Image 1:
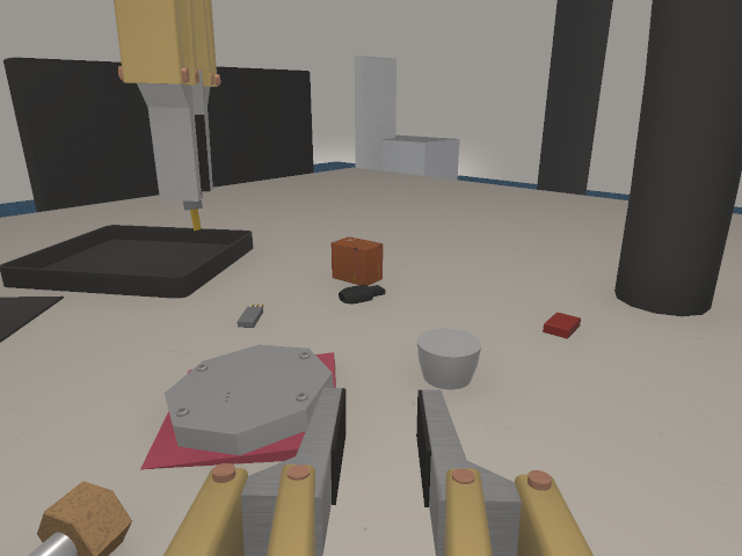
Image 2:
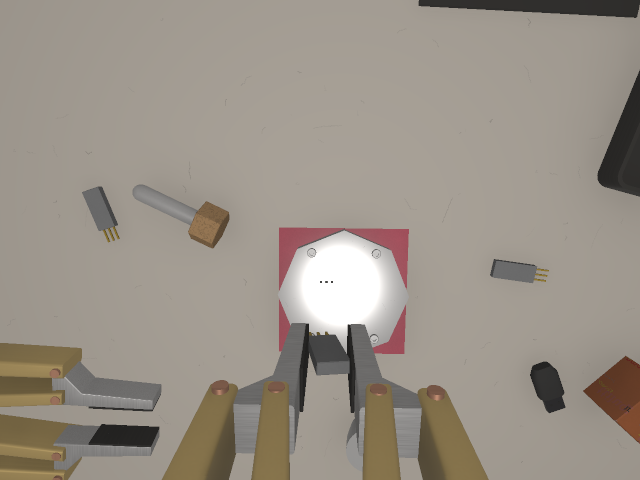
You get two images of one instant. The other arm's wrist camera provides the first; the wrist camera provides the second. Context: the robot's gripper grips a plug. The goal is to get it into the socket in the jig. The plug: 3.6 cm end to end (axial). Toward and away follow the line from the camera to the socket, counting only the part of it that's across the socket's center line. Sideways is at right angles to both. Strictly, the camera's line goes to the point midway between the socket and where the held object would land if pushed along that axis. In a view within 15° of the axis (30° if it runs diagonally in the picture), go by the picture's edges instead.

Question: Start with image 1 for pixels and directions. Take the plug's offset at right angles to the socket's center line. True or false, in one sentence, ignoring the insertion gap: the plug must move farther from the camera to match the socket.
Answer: True, it must move farther from the camera.
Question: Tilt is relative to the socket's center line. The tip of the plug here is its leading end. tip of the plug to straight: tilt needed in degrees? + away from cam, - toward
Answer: +10°
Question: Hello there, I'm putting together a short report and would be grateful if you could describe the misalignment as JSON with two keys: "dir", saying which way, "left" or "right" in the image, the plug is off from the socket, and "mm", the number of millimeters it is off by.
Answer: {"dir": "right", "mm": 2.6}
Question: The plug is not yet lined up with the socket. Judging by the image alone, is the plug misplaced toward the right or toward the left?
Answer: Toward the right
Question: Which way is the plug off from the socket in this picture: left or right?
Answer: right
